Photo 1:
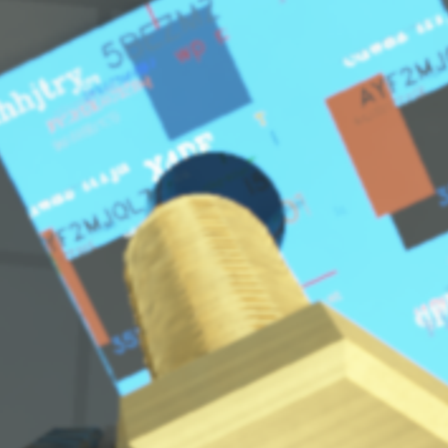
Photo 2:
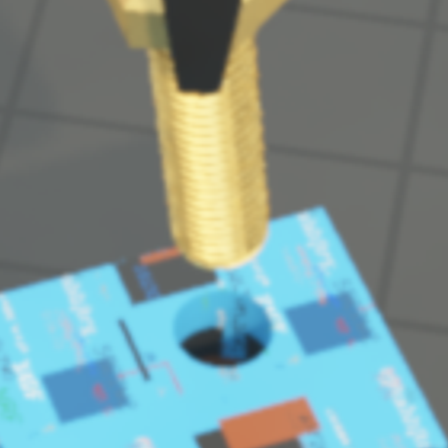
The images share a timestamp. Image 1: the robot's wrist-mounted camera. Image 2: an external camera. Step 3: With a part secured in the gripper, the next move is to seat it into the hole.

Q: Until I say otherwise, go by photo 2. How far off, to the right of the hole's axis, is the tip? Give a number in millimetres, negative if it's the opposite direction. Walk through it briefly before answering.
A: Tip at (221, 229), hole at (223, 328)
Gap along the axis ≈ 30.6 mm
Pushed straight in, it lands at (216, 326)
Its miss has a component of 6.3 px to the left
Scale that way ≈ 4.83 px/mm
Offset = 6.3 / 4.83 = 1.3 mm
=> -1.3
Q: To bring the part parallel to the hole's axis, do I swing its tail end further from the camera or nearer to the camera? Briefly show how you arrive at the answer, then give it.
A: If it were straight, the part would be seen about 41° from end-on
It's seen about 32° from end-on
Its tail end leans 41 - 32 = 9° nearer to the camera, so its tip points further from the camera
=> Further
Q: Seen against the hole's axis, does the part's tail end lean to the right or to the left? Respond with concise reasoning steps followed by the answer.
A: Tip at (221, 229)
30 mm back along its center line: (212, 146)
If it were straight, that would be at (225, 127)
The difference has a component of 12.5 px to the left
At about 5.2 px/mm, that's 12.5 / 5.2 = 2.4 mm
Its tail end leans asin(2.4 / 30) = 5° that way, so its tip points to the right
=> Left
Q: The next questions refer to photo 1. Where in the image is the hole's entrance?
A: (214, 222)
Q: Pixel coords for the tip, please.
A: (199, 267)
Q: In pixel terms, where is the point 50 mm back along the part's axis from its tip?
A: (248, 385)
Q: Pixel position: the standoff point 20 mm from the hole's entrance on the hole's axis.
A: (207, 244)
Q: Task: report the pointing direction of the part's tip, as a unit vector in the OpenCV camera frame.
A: [-0.14, -0.37, 0.92]
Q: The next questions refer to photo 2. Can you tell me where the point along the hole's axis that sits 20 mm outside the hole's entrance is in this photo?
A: (226, 266)
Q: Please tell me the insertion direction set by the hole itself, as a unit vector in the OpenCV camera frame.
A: [0.01, 0.65, 0.76]
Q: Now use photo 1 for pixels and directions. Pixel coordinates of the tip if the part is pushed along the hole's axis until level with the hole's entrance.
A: (211, 231)
